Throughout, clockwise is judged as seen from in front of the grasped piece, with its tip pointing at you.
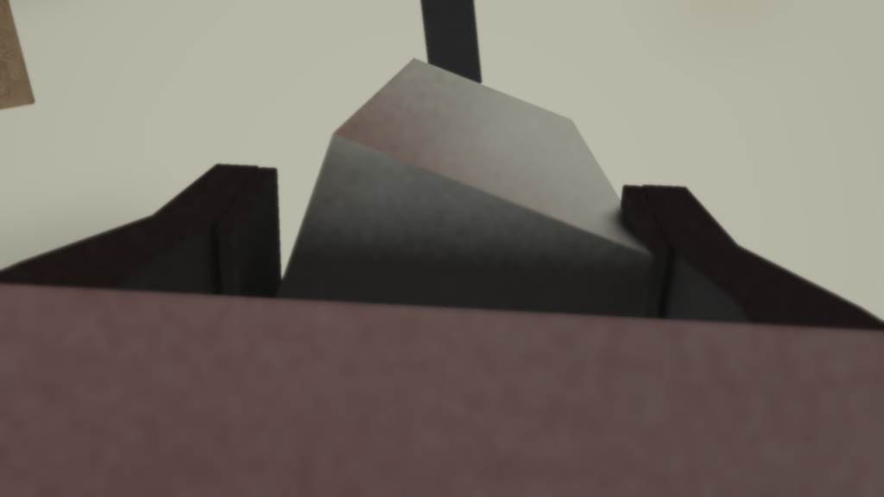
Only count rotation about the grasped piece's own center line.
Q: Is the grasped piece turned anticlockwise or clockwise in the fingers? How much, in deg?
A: anticlockwise, 18°
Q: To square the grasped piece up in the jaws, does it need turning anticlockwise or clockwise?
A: clockwise
